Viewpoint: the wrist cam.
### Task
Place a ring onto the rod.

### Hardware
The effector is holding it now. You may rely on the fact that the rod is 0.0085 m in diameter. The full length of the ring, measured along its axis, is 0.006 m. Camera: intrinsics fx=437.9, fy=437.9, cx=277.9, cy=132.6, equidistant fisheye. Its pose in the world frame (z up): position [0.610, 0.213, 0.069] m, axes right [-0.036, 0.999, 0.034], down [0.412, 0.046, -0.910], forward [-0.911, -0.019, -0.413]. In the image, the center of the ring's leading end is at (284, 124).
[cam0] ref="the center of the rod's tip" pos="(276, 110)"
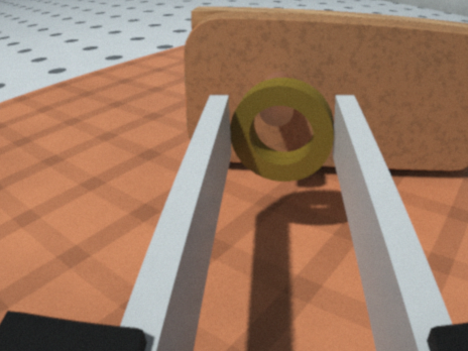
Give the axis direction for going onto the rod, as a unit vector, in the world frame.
[-1.00, 0.00, 0.00]
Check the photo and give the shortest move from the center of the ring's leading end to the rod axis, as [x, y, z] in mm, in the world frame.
[0.0, -2.2, -0.1]
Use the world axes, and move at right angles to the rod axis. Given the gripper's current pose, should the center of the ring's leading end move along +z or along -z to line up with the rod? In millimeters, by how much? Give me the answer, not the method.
0.1 mm -z
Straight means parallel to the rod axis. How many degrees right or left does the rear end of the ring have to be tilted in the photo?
4.9° right.
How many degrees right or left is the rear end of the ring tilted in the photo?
4.9° left.
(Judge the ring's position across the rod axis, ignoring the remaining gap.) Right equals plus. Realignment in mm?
-2.2 mm
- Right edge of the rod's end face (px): (293, 112)
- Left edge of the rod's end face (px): (258, 109)
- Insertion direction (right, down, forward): [0.04, -0.41, 0.91]
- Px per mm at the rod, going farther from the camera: 3.8
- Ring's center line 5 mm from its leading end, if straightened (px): (283, 133)
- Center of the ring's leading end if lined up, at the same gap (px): (274, 124)
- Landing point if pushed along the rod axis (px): (285, 110)
